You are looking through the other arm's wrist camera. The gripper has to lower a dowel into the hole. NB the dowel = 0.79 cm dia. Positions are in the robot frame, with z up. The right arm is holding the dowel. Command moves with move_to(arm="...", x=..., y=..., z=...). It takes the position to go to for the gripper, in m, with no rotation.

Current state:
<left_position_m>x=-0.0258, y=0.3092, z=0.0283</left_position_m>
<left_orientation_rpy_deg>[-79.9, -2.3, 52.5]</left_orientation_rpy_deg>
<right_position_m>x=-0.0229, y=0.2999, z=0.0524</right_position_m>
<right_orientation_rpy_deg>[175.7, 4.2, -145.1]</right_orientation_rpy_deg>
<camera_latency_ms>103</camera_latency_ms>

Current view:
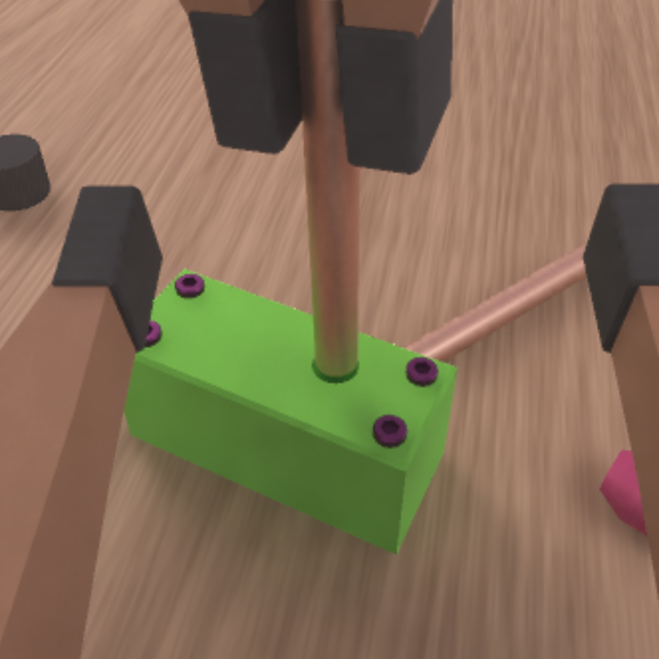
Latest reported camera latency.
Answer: 103 ms
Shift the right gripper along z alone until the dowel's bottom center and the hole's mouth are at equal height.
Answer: move_to(arm="right", x=-0.0229, y=0.2999, z=0.0460)
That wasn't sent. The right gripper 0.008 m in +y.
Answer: move_to(arm="right", x=-0.0229, y=0.3079, z=0.0524)
